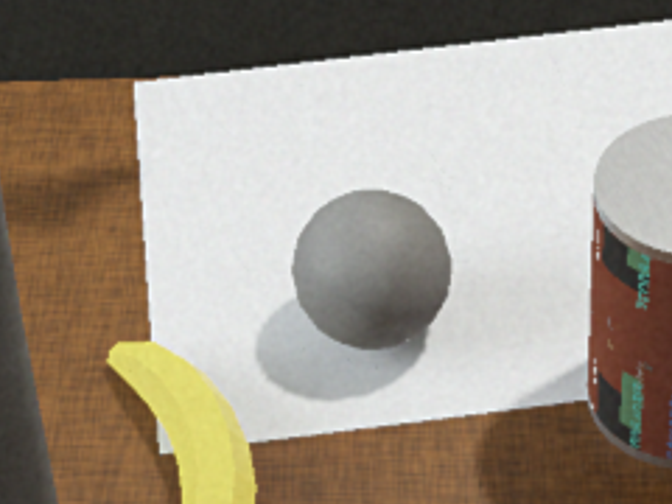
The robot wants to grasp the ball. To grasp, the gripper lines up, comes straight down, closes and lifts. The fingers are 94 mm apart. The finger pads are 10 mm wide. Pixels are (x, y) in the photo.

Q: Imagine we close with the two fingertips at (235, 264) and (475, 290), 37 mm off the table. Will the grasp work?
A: Yes
